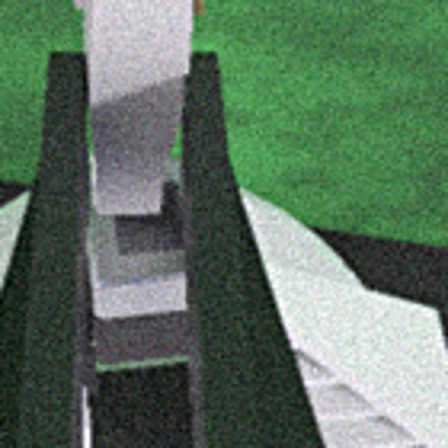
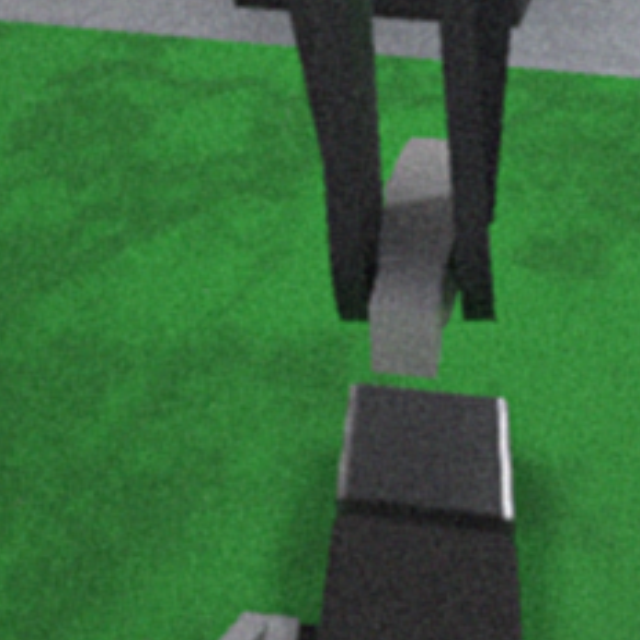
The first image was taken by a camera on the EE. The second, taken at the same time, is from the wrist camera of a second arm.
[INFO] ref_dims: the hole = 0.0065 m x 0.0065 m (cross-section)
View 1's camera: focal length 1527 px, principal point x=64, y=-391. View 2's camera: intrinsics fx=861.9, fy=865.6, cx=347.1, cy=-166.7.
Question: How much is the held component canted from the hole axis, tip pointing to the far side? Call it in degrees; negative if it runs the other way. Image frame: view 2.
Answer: -13
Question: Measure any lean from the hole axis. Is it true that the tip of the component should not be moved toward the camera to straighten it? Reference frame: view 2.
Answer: Yes
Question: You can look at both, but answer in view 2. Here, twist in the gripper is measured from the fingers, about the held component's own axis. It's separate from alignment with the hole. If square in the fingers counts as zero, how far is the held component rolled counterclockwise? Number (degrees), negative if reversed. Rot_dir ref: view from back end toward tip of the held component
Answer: 4
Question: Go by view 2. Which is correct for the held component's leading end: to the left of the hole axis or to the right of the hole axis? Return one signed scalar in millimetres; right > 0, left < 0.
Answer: -2.2
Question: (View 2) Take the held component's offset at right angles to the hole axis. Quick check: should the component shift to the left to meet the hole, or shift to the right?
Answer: It should shift to the right.
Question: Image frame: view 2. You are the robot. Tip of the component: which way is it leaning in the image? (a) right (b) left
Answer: b
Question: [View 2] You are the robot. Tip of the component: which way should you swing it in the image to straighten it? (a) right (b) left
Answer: a
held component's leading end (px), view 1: x=125, y=187
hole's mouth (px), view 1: x=148, y=217
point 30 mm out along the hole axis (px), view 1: x=152, y=71
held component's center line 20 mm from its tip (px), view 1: x=134, y=36
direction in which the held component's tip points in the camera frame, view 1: [-0.02, 0.83, 0.56]
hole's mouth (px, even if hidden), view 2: x=426, y=445
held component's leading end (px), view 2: x=403, y=344
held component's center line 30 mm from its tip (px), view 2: x=433, y=183
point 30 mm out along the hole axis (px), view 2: x=435, y=180
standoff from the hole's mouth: 8.4 mm
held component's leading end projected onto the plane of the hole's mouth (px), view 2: x=396, y=438
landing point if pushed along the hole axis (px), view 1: x=125, y=223
